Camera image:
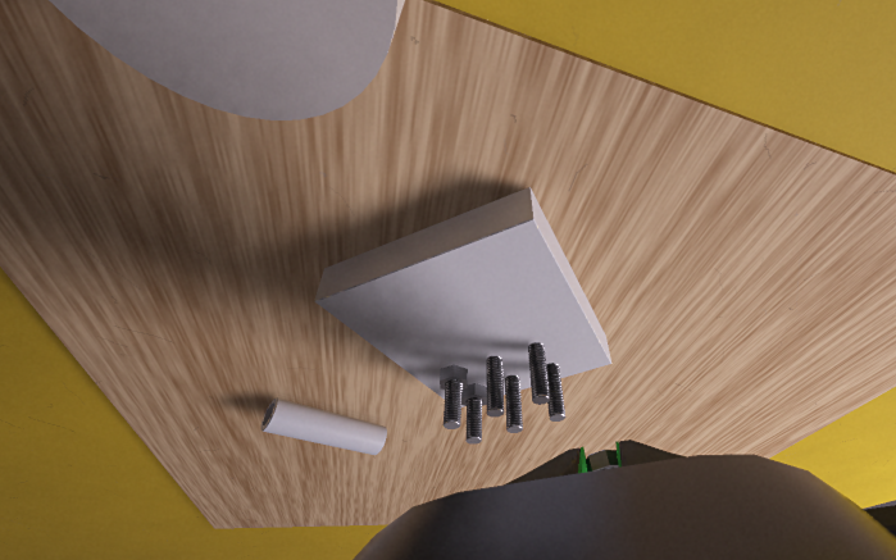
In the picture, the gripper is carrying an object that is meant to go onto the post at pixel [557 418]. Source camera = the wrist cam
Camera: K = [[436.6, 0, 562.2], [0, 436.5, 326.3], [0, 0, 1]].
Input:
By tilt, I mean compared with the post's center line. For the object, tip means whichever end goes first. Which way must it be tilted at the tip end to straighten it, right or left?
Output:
right
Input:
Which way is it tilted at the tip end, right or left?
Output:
left
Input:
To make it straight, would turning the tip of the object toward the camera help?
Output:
No
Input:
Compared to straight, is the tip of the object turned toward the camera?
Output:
Yes
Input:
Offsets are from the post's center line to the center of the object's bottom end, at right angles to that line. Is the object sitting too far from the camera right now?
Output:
No
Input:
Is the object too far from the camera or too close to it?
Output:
Too close to the camera, by 5 mm.
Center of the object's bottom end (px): [600, 454]
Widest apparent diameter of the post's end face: 16 px
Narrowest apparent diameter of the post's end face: 7 px
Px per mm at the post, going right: 2.9
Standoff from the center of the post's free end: 17 mm
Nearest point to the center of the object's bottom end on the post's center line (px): [563, 466]
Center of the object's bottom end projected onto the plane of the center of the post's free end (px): [592, 406]
